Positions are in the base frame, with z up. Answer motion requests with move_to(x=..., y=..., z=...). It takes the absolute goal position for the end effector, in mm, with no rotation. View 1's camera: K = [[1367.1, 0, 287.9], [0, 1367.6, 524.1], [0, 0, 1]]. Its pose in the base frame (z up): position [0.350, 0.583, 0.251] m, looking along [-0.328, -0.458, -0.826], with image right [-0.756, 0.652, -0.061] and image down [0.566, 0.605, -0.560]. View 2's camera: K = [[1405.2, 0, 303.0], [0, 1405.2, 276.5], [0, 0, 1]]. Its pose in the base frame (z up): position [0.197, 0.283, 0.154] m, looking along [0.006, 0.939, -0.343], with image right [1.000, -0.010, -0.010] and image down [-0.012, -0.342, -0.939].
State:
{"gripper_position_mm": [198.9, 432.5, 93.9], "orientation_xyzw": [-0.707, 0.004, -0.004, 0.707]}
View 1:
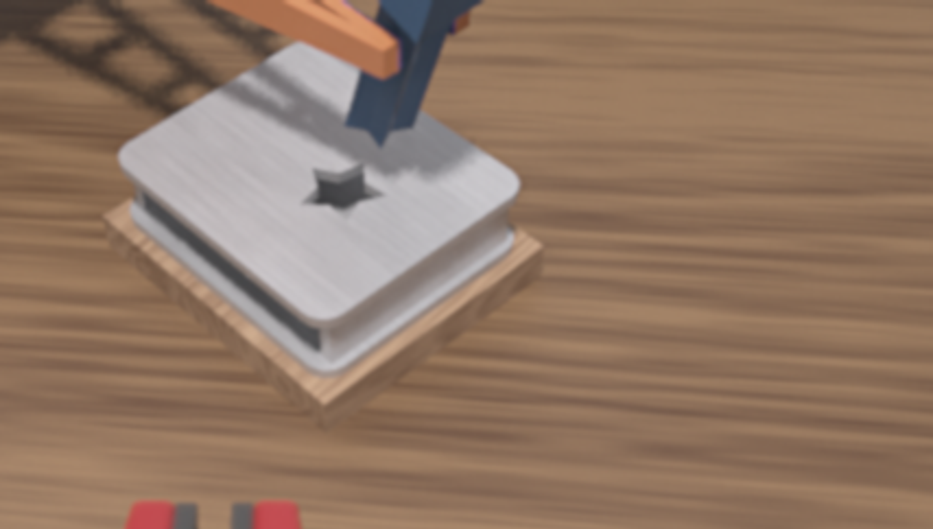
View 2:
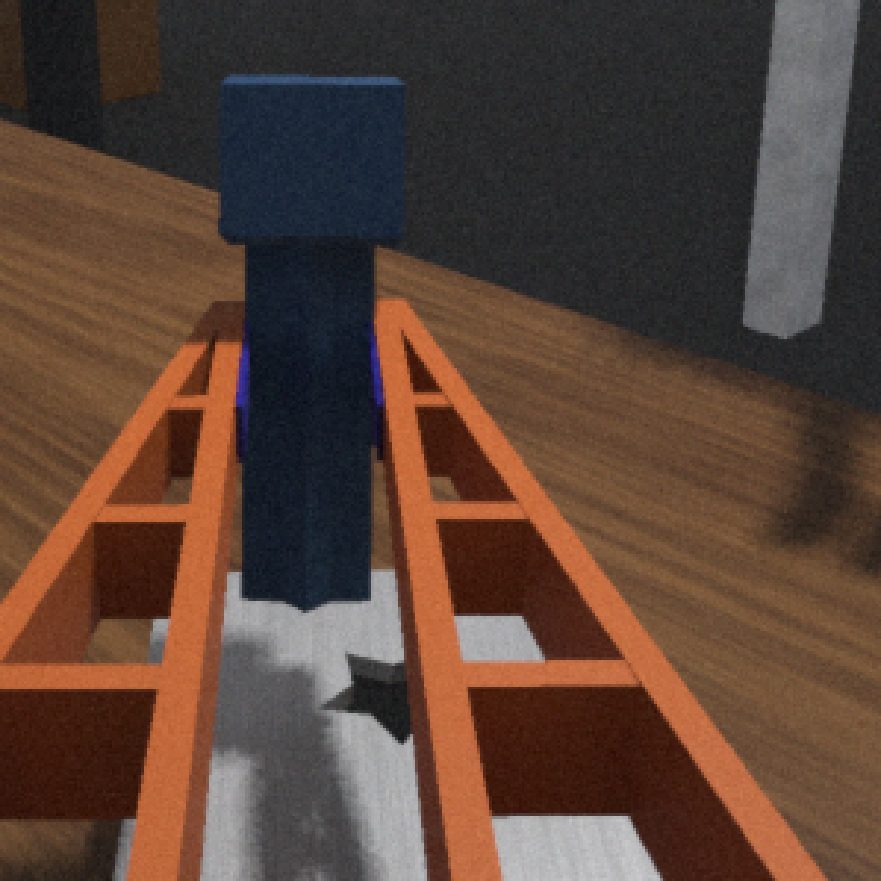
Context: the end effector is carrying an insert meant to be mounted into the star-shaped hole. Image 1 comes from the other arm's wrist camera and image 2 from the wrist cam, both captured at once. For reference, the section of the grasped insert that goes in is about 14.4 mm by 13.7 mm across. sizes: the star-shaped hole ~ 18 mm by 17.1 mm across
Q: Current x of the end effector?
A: 198.9 mm
